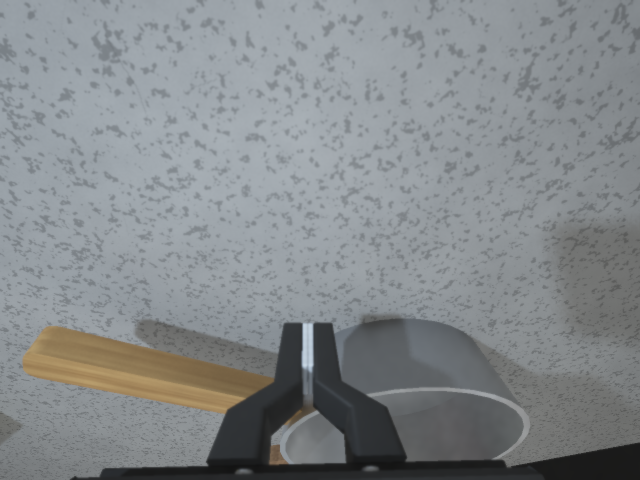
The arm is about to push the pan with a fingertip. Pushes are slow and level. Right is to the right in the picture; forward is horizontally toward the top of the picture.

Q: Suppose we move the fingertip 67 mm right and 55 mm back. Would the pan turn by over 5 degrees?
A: Yes

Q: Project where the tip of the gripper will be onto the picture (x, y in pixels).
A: (432, 394)

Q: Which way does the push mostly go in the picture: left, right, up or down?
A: right

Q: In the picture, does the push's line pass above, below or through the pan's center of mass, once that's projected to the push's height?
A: Above it

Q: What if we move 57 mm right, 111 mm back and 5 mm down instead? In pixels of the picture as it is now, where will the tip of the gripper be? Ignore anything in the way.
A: (397, 428)

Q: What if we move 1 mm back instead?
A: (308, 340)

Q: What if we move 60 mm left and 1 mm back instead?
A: (169, 343)

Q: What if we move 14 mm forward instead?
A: (307, 317)

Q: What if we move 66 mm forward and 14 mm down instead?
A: (303, 190)
